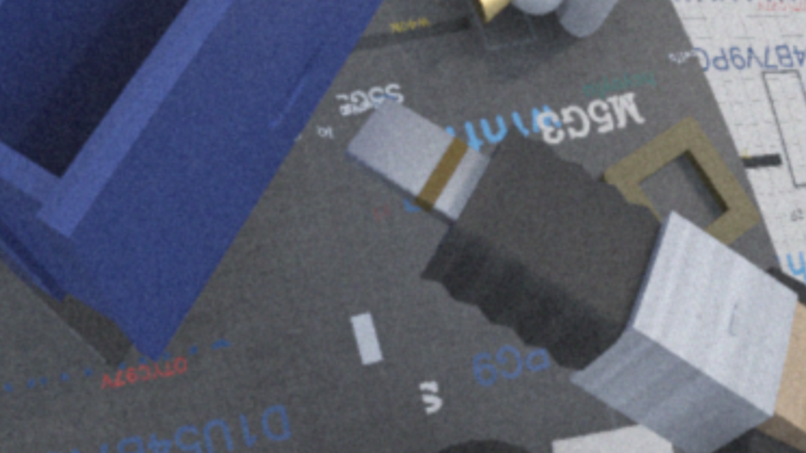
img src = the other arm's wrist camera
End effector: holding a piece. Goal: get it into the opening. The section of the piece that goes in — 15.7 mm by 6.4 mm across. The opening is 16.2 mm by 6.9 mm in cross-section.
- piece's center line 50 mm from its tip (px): (609, 287)

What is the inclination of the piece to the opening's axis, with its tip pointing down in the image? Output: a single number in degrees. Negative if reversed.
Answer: -3
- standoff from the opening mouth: 12 mm

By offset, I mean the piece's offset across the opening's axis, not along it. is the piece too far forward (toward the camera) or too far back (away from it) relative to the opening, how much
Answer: too far back, 6 mm

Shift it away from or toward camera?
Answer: Toward
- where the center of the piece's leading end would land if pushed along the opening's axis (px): (298, 98)
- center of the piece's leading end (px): (361, 132)

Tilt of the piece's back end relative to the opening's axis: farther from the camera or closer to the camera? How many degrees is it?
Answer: closer, 1°

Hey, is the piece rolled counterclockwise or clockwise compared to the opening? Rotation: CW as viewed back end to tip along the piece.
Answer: clockwise

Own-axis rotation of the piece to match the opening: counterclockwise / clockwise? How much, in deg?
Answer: counterclockwise, 18°
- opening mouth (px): (295, 89)
